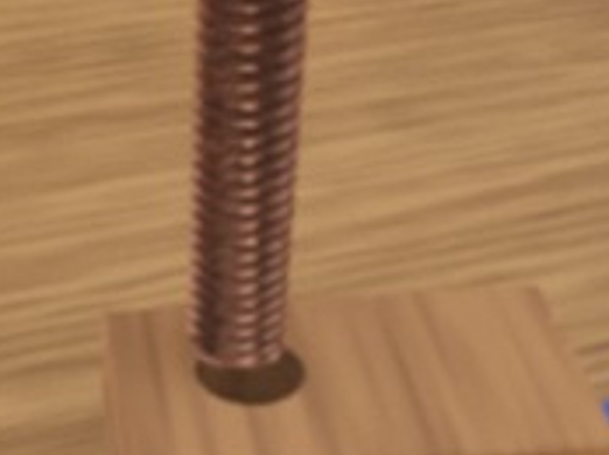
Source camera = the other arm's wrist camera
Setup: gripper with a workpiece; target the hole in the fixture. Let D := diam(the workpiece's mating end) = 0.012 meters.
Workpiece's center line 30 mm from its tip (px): (247, 99)
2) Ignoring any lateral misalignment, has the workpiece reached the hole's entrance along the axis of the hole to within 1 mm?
Yes
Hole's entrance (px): (250, 371)
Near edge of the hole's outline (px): (248, 406)
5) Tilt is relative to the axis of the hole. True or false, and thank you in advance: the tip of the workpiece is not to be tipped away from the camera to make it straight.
False
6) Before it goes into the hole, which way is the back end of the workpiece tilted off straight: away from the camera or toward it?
The back end is tilted 3° away from the camera.
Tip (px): (235, 344)
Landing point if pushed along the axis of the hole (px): (235, 347)
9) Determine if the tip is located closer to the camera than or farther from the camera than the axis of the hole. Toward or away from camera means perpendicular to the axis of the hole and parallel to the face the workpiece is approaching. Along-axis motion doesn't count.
Farther
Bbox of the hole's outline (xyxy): [194, 337, 305, 406]
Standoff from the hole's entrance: 0.4 mm
